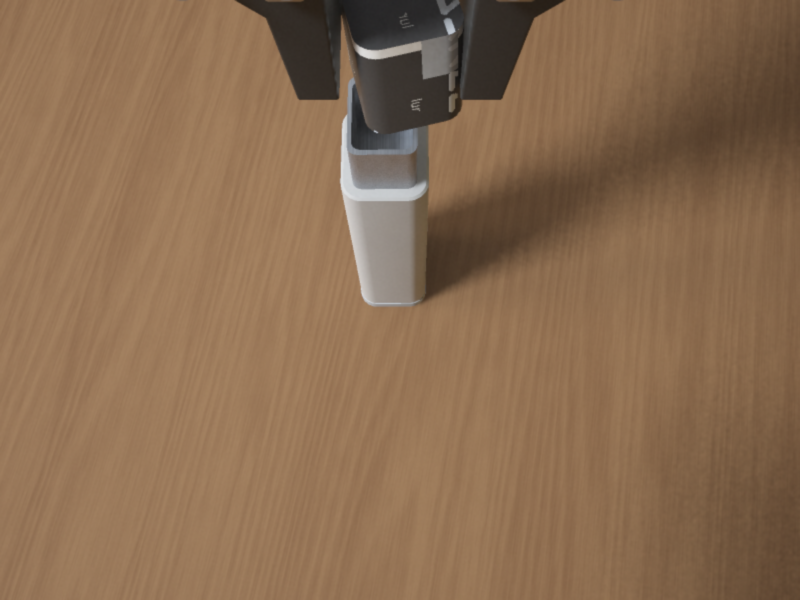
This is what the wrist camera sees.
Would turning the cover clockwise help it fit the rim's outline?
Yes.

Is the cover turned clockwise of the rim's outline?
No.

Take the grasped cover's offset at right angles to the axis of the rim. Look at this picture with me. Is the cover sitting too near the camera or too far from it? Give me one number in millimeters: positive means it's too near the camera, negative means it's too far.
+1.9 mm

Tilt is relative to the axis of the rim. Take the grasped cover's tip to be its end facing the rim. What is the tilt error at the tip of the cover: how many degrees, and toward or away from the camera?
6.5° toward the camera

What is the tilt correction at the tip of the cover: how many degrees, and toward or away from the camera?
6.5° away from the camera

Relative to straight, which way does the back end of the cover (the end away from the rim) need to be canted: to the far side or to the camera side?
Camera side

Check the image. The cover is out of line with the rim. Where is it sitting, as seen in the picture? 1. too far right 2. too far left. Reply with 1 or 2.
1

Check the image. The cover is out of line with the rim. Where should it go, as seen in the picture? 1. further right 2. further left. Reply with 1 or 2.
2

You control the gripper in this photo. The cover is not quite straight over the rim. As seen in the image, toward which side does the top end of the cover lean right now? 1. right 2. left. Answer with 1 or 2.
2

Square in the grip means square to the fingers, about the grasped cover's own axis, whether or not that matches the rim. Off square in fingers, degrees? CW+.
-13.0°
